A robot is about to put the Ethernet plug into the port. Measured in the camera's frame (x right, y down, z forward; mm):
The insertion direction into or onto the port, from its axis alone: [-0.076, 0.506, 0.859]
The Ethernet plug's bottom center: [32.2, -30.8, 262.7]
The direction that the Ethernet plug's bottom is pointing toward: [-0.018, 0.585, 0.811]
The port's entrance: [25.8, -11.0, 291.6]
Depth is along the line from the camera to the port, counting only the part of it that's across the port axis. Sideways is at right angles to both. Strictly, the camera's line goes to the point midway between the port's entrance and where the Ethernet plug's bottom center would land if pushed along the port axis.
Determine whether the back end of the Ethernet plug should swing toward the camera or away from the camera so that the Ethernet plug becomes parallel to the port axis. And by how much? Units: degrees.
toward, 4°
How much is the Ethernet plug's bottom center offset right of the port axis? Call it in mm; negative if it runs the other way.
+2.9
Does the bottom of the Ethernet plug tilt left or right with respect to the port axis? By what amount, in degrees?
right, 5°
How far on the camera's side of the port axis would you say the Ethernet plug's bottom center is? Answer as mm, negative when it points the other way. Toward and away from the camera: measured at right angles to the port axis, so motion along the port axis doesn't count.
-3.3
